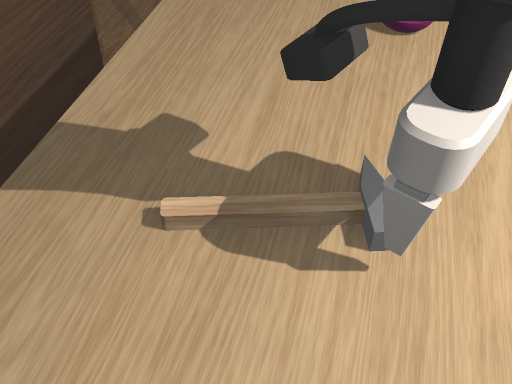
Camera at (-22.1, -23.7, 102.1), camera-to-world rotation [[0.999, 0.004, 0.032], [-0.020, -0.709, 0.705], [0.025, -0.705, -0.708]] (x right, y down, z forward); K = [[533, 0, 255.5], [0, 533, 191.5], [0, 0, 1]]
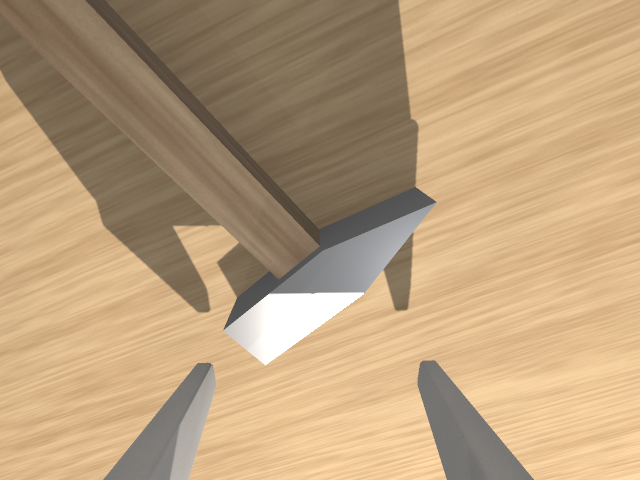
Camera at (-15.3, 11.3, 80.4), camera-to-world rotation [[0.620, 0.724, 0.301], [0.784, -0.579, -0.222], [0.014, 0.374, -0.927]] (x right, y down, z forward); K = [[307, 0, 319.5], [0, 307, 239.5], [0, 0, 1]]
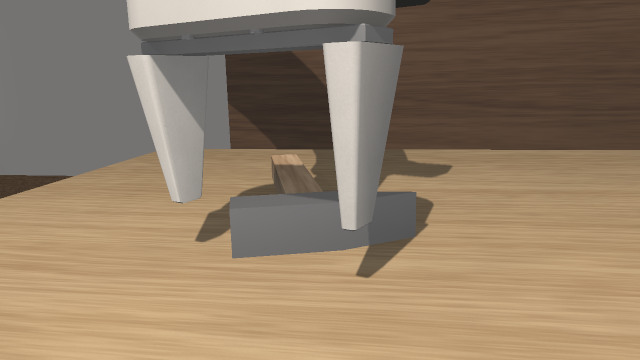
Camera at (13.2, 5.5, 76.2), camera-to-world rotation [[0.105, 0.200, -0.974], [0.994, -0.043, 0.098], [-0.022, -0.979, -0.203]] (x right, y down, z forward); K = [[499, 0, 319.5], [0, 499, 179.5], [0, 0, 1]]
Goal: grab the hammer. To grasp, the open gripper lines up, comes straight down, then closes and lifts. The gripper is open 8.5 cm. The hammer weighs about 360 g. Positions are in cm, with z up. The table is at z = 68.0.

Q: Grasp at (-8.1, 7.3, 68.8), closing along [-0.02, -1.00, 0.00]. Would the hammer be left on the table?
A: Yes.
